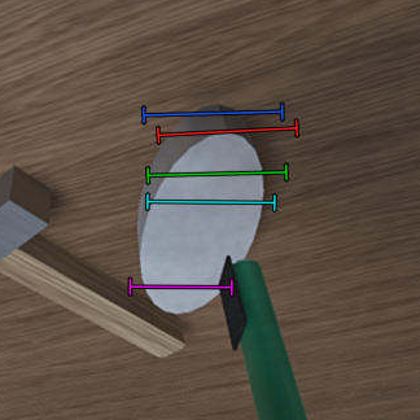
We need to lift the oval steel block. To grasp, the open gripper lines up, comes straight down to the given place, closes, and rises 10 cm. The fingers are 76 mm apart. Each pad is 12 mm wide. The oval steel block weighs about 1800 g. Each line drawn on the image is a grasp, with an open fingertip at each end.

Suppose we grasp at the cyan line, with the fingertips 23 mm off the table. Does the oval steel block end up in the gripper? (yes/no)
no
